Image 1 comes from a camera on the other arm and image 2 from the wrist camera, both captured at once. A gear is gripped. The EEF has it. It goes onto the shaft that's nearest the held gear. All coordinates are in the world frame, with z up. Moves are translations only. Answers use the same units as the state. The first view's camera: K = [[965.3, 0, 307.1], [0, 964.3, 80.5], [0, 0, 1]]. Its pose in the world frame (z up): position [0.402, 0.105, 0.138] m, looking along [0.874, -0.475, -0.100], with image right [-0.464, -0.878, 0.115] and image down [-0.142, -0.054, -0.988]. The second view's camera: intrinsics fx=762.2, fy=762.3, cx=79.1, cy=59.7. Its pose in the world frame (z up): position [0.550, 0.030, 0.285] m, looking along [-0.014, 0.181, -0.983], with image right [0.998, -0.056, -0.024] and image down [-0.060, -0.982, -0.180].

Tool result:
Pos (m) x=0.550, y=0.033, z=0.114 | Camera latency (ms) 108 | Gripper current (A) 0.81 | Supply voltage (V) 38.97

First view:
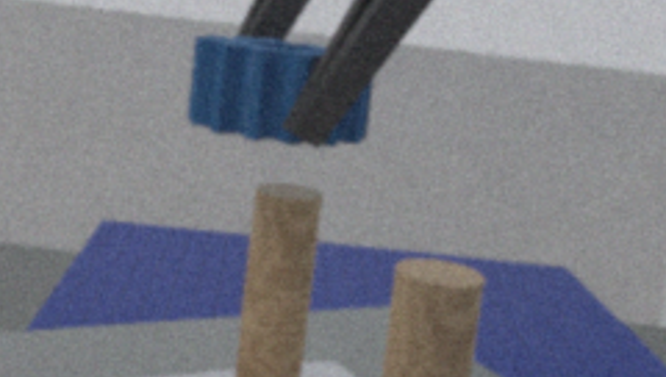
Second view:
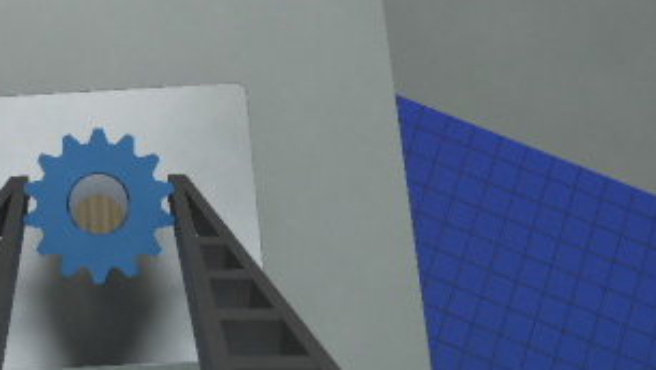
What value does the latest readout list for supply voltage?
38.97 V

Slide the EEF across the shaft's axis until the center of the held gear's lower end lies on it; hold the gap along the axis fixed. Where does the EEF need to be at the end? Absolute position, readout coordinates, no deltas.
x=0.550, y=0.029, z=0.114
